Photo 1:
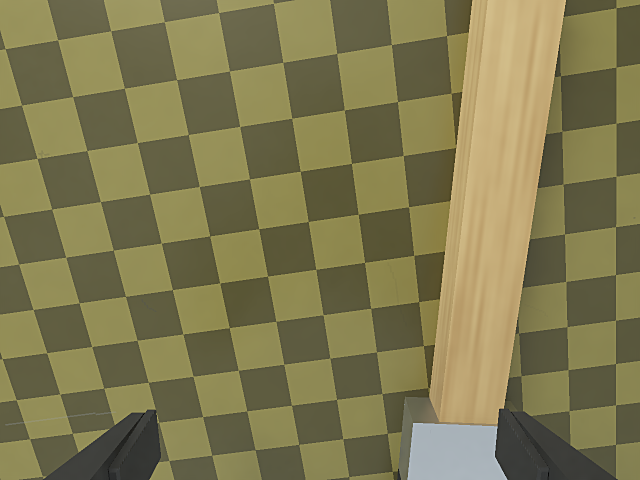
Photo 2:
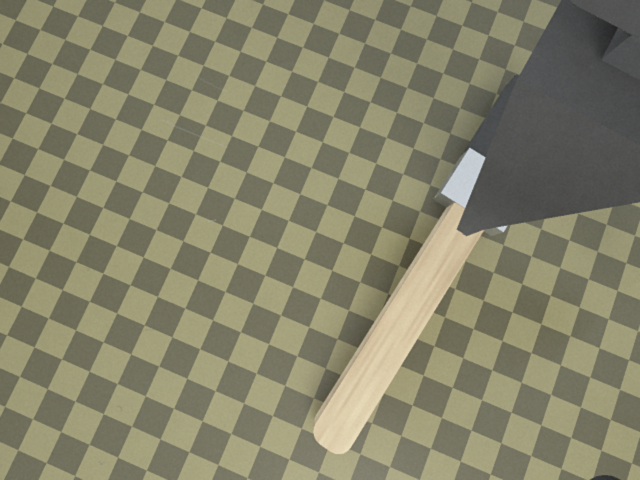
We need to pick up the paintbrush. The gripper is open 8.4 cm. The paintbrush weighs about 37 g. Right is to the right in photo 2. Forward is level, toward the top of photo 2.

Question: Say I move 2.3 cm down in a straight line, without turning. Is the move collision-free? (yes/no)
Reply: no
